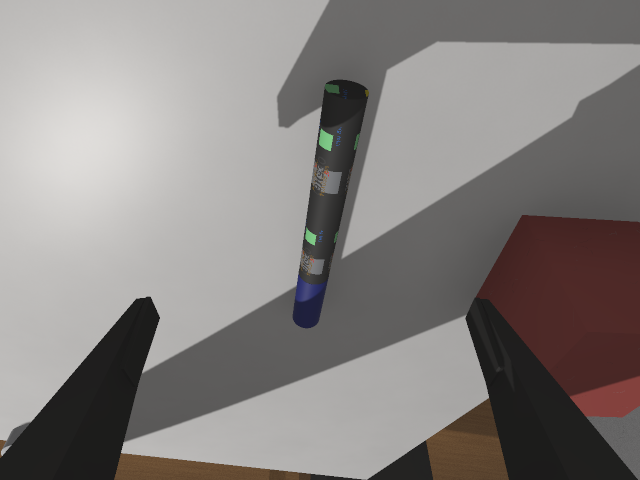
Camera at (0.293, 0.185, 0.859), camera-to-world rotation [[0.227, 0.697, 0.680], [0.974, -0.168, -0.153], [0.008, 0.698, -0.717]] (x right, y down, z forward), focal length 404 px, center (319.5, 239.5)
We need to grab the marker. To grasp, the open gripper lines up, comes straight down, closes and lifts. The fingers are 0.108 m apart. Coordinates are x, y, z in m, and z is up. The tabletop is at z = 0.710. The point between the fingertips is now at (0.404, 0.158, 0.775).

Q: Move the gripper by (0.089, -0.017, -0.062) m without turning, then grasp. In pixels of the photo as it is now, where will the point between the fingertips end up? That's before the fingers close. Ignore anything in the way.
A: (321, 312)

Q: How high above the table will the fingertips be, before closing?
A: 0.003 m

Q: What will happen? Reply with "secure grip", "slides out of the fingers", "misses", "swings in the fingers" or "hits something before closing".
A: secure grip

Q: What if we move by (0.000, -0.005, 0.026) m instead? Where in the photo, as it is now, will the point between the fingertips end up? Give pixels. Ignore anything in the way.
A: (296, 380)

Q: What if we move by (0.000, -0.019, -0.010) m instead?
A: (262, 293)

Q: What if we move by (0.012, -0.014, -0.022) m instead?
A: (287, 284)

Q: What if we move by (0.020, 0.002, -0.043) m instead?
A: (329, 254)
